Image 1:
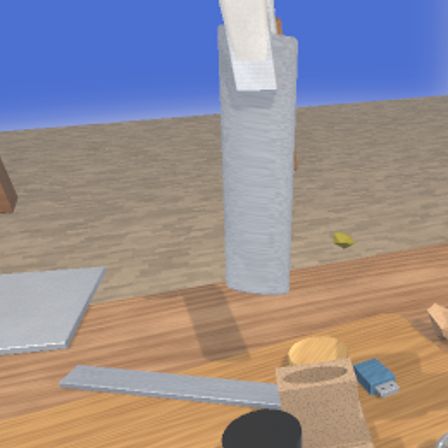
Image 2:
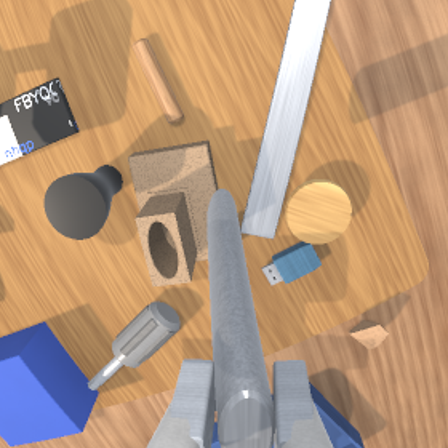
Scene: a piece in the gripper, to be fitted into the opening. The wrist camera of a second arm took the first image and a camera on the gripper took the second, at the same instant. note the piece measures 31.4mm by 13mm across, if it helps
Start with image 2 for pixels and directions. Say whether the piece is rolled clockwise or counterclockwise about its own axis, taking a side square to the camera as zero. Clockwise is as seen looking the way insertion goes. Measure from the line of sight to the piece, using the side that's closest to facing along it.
clockwise
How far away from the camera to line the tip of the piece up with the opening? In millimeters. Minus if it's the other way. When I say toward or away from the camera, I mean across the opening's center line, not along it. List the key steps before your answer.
Image 2: tip at [222, 221], opening at [163, 251]
Image 1: tip at [258, 290], opening at [315, 374]
Let g be the gap along the axis, d the offset away from image 2's camera, and s the offset to the right in image 2
s ≈ 22.3 mm
In image 2 it looks -21.5 mm out along the axis: 0.41 g + 0.91 d - 0.1 s = -21.5
In image 1 it looks 45.8 mm out along the axis: 0.82 g - 0.22 d + 0.53 s = 45.8
Solving: g = 31.9 mm, d = -35.5 mm
Answer: +35.5
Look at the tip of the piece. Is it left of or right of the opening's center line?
right
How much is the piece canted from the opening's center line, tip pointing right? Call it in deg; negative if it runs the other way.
-7
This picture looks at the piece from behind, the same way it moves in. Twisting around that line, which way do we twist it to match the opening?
Counterclockwise.
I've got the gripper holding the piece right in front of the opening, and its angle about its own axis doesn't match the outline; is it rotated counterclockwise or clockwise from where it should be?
It's rotated 10° clockwise from where it should be.
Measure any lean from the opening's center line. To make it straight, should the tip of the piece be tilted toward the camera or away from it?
The tip should be tilted 7° away from the camera.
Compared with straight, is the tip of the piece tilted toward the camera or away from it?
The tip is tilted 7° toward the camera.
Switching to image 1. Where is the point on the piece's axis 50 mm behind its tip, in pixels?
[258, 188]
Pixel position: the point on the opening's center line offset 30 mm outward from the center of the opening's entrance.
[309, 322]
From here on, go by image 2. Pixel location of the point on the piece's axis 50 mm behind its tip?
[229, 289]
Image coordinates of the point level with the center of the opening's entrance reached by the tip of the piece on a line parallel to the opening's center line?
[224, 200]
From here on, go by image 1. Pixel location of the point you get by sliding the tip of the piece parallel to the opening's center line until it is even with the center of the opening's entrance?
[267, 342]
